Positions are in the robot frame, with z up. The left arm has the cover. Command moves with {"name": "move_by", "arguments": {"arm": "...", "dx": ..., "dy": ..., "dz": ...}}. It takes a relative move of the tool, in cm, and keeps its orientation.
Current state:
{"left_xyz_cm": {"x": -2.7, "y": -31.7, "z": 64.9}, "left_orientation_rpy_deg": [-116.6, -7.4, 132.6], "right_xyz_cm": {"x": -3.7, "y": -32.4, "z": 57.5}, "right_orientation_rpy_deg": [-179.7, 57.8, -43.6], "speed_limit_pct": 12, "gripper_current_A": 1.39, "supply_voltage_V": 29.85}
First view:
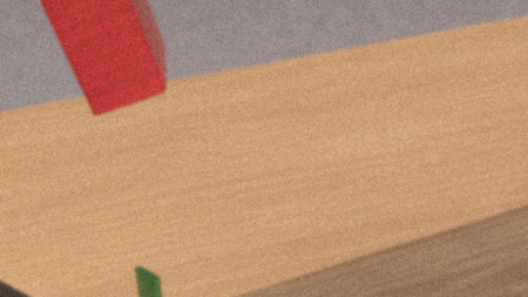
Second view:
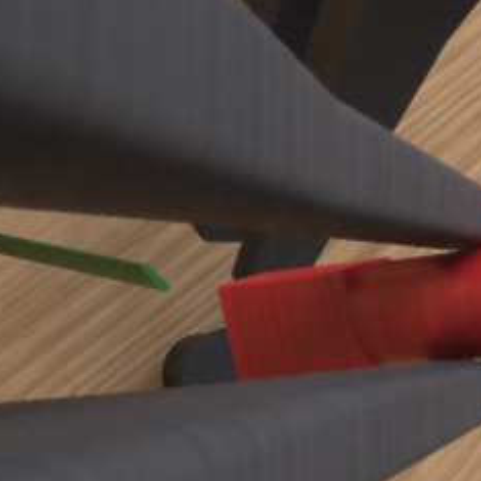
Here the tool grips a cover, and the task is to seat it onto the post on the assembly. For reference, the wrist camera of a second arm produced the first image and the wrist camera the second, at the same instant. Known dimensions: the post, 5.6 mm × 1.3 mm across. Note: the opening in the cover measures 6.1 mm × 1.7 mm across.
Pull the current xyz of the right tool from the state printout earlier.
{"x": -3.7, "y": -32.4, "z": 57.5}
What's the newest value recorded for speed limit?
12%
